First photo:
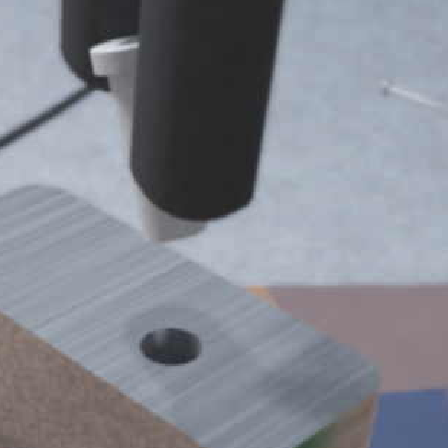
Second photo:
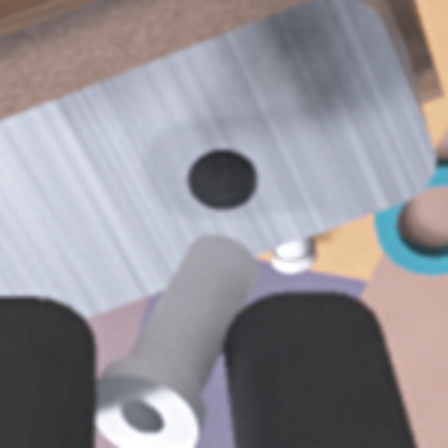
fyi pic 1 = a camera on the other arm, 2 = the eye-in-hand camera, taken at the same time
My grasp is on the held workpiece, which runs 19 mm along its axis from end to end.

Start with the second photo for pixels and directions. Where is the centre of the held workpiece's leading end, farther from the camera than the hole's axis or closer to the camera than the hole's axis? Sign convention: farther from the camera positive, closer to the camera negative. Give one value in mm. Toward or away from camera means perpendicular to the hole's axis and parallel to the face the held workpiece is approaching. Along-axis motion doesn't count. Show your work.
The second photo: tip at (222, 263), hole at (222, 180)
The first photo: tip at (175, 232), hole at (171, 346)
Let g be the gap along the axis, d the offset away from the second photo's camera, and s the offset to the right in the second photo
s ≈ 0.0 mm
In the second photo it looks 7.2 mm out along the axis: 0.51 g + 0.86 d = 7.2
In the first photo it looks 11.3 mm out along the axis: 0.81 g - 0.23 d - 0.54 s = 11.3
Solving: g = 14.0 mm, d = 0.1 mm
So: 0.1
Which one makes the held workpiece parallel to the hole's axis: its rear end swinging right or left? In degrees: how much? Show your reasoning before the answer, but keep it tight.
Tip at (222, 263)
10 mm back along its center line: (182, 341)
If it were straight, that would be at (222, 333)
The difference has a component of 40.9 px left
At about 12.51 px/mm, that's 40.9 / 12.51 = 3.3 mm
Its rear end leans asin(3.3 / 10) = 19° that way, so its tip points right
So: Right, 19 deg
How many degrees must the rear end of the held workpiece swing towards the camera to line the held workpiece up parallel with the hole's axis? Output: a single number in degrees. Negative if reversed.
7
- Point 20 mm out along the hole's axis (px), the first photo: (179, 177)
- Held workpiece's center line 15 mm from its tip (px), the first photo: (143, 79)
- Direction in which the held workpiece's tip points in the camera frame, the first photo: [0.21, 0.88, 0.42]
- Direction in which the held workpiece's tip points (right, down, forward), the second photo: [0.28, -0.57, 0.77]
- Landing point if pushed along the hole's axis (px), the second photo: (222, 181)
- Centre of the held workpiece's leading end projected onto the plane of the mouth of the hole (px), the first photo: (170, 346)
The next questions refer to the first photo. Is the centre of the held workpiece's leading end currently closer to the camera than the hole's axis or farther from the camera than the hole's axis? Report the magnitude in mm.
0.0 mm
